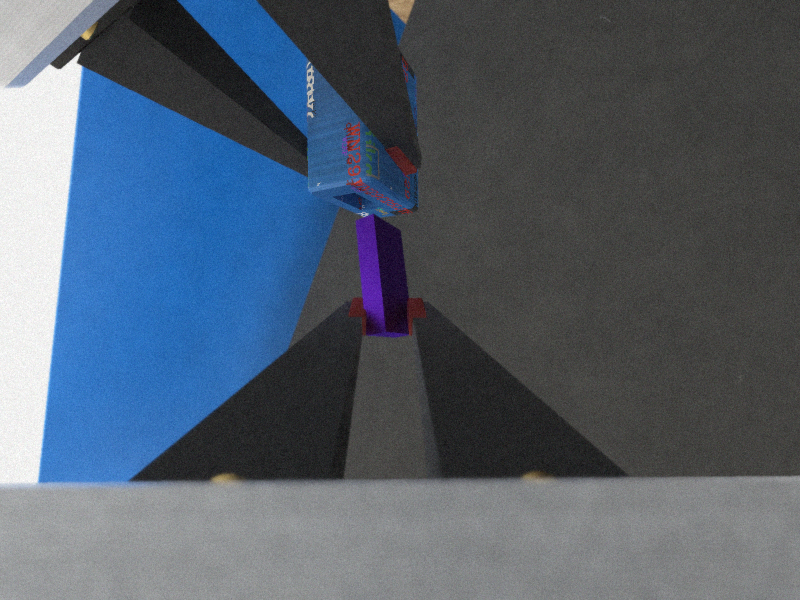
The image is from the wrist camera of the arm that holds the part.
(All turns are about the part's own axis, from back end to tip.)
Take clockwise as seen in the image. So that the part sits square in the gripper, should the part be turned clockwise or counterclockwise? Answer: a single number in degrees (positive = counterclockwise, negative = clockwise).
-32

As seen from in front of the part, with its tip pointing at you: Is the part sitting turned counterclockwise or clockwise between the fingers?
clockwise

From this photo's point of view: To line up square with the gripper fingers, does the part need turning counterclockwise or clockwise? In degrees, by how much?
clockwise, 32 degrees

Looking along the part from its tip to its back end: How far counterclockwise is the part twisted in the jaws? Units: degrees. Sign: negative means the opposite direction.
-32
